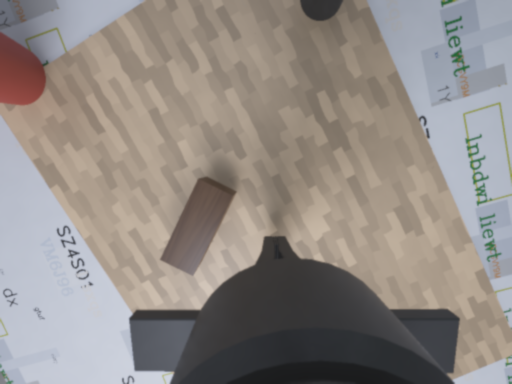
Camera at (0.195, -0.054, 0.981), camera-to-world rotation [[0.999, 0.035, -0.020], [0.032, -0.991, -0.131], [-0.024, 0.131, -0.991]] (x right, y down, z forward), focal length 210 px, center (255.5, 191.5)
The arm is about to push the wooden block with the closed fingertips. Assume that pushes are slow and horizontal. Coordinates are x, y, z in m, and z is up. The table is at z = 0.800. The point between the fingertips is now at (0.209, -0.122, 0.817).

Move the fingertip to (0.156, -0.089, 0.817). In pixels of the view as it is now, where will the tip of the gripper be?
(210, 206)

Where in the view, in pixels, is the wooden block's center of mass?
(200, 224)

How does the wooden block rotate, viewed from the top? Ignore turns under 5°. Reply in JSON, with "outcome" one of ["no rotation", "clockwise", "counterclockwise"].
{"outcome": "counterclockwise"}

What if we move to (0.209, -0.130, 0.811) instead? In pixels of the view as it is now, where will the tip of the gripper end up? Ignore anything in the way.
(274, 254)

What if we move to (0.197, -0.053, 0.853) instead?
(263, 161)
